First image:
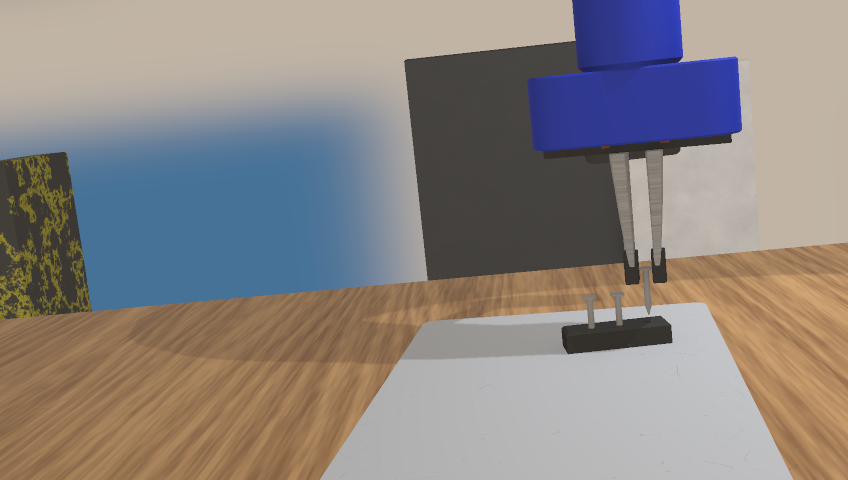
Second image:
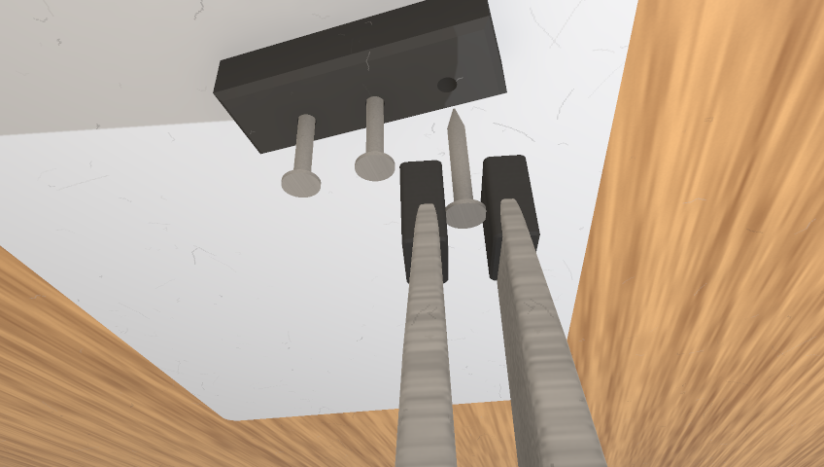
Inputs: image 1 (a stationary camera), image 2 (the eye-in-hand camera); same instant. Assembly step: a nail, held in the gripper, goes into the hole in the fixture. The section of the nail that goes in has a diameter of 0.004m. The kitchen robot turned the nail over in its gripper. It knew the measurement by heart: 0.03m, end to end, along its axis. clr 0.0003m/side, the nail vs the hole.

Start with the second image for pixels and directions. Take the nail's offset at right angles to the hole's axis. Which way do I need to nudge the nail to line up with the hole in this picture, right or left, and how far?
Left, 1.0 mm
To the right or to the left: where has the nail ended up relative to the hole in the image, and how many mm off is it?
To the right, 1.0 mm
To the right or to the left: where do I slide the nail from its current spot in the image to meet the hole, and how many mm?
To the left, 1.0 mm
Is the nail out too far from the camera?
Yes
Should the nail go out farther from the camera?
No
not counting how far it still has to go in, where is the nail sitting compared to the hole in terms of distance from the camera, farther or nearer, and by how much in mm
farther, 3.1 mm
